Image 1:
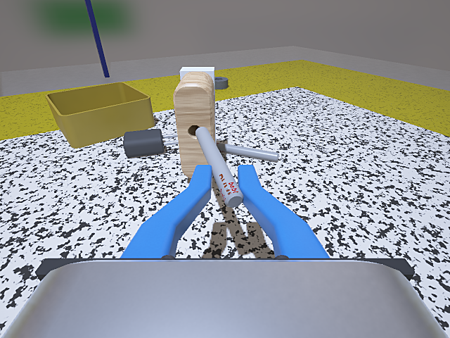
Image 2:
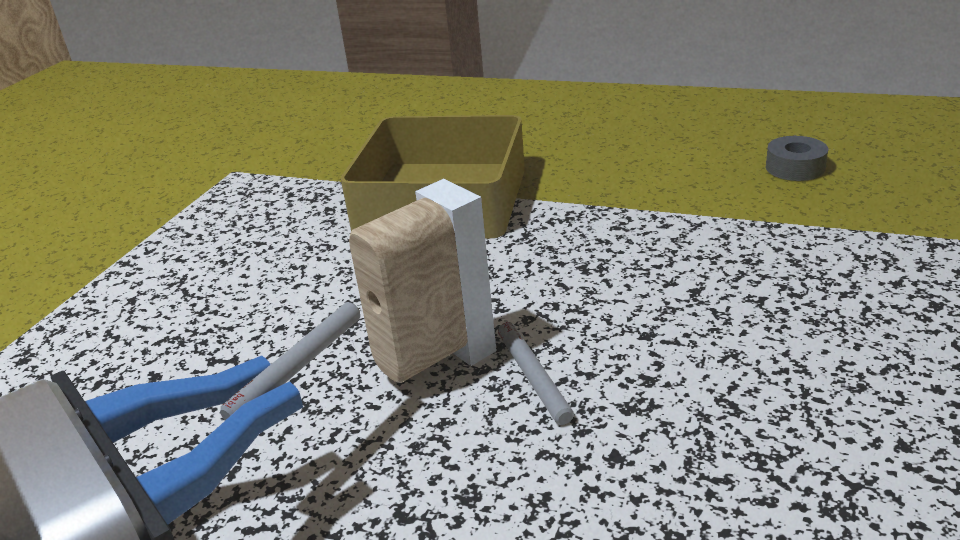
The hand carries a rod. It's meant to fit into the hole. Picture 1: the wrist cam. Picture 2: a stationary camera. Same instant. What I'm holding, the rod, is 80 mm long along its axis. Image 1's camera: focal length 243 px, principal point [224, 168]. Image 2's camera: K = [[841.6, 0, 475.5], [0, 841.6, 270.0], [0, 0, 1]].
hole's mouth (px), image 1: [195, 131]
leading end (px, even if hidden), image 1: [201, 132]
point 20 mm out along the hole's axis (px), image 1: [192, 143]
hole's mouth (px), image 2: [373, 302]
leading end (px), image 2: [353, 309]
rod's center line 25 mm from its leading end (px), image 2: [318, 339]
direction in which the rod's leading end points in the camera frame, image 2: [0.55, -0.52, 0.65]
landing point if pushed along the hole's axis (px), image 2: [379, 296]
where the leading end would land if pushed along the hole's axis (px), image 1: [203, 124]
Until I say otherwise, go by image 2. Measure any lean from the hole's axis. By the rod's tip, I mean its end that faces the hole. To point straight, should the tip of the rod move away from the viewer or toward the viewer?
toward
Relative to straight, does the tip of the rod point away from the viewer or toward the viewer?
away
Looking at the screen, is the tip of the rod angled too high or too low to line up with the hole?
Too high
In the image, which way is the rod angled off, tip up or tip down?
Tip up
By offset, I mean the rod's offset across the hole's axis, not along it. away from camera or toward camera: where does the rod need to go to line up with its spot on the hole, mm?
away from camera, 9.4 mm
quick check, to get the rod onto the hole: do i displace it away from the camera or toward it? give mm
away from the camera, 9.4 mm
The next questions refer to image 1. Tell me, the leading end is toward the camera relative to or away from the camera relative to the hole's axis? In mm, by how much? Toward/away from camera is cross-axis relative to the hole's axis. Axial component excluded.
toward, 8.1 mm
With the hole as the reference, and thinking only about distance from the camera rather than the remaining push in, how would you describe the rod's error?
Closer to the camera than the target
